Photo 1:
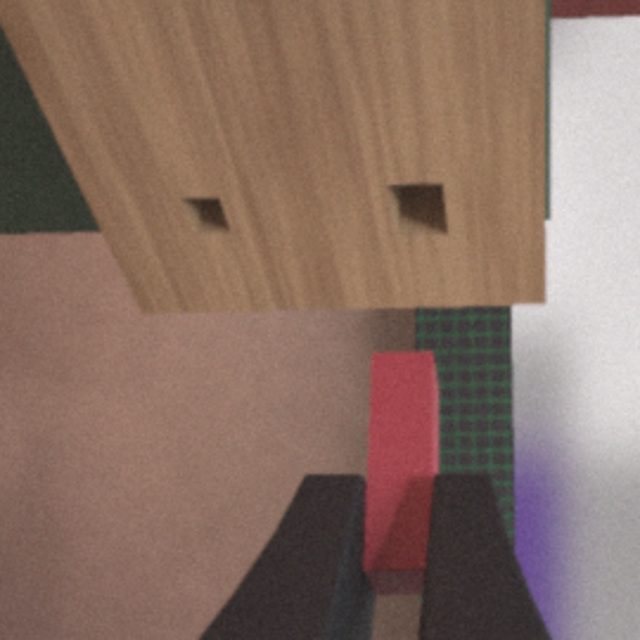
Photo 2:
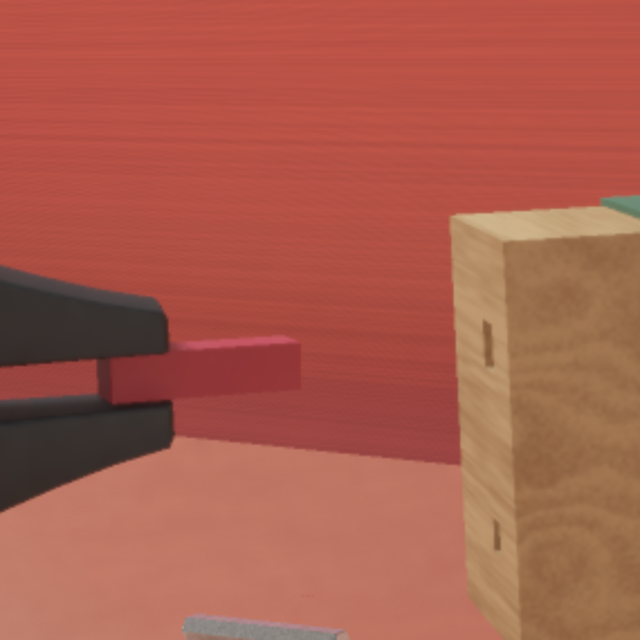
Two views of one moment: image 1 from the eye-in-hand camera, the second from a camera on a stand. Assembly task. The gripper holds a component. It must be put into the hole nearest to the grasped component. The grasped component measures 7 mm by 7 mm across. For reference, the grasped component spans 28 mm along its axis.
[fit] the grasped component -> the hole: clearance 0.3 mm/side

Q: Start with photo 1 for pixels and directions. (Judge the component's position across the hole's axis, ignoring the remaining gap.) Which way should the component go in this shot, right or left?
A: It should go left.
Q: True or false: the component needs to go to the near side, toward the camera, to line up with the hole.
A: True
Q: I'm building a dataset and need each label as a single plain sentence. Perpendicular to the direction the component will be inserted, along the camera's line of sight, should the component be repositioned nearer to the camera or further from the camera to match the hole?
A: It should be repositioned nearer to the camera.
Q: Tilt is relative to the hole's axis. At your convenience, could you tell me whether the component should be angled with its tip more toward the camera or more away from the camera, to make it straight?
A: Away
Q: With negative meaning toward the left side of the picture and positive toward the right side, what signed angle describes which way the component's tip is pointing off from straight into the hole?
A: -5°
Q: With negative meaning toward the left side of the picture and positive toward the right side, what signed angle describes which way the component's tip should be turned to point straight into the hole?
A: +5°
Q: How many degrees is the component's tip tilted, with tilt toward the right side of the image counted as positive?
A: -5°
